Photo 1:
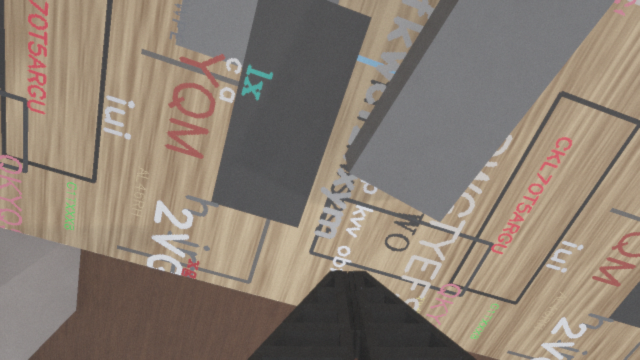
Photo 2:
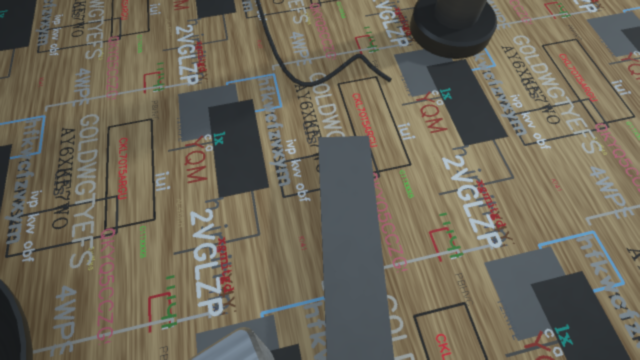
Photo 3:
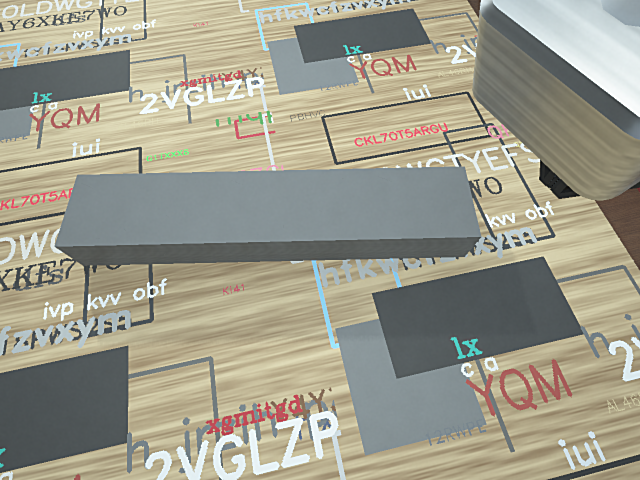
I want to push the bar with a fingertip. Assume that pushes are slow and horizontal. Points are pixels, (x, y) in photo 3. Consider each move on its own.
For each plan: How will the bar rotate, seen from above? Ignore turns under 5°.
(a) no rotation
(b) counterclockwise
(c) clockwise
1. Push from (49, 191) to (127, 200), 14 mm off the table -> a
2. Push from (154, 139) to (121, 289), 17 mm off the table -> b
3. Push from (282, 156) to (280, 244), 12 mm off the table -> c
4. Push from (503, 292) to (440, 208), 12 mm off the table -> b
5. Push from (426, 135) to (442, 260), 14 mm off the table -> c
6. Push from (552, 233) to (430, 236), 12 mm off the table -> a
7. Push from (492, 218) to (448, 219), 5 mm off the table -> a
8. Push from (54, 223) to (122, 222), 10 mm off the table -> a
